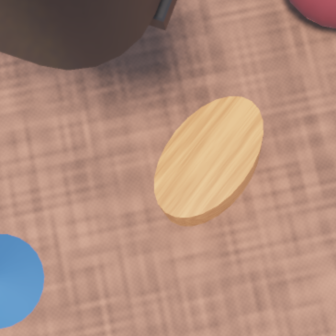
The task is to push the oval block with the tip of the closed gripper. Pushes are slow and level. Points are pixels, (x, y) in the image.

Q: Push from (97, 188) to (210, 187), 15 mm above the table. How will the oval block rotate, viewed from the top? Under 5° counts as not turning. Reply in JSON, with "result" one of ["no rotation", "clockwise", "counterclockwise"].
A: {"result": "counterclockwise"}
